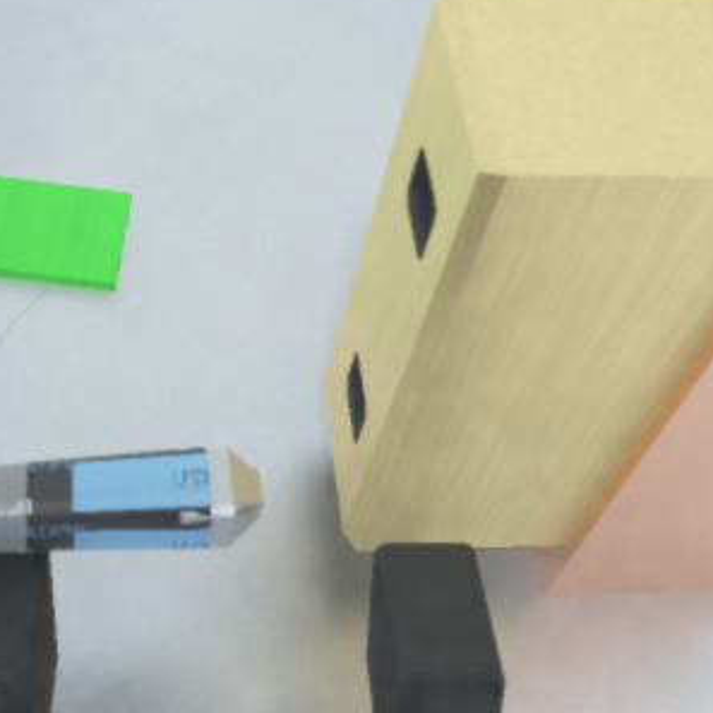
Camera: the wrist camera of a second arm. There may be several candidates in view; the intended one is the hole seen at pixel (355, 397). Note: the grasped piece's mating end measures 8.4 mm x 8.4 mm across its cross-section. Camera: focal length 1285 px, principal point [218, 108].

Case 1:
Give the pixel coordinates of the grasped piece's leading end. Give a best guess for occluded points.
[259, 494]
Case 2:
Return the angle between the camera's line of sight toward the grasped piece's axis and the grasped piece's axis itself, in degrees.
81 degrees
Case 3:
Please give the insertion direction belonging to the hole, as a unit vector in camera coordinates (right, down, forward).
[0.99, 0.01, 0.11]
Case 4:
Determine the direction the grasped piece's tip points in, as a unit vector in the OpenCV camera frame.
[0.99, -0.01, 0.13]
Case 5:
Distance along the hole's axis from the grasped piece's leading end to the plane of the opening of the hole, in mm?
14 mm
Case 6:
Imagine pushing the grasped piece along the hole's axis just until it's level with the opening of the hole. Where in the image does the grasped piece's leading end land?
[388, 491]
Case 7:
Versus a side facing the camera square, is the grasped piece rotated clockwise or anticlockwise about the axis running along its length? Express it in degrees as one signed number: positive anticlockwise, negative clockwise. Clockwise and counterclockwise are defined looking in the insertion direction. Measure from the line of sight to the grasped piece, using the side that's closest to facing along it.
27
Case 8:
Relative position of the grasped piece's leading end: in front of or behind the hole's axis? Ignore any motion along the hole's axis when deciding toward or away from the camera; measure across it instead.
in front
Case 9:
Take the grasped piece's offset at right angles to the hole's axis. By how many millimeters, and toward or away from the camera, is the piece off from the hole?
14 mm toward the camera.
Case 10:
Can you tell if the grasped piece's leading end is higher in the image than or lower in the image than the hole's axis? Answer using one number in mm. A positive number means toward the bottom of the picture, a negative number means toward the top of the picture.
10
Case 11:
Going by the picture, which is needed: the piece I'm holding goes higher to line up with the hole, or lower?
higher
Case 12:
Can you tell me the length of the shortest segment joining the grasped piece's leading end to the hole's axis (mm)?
17 mm
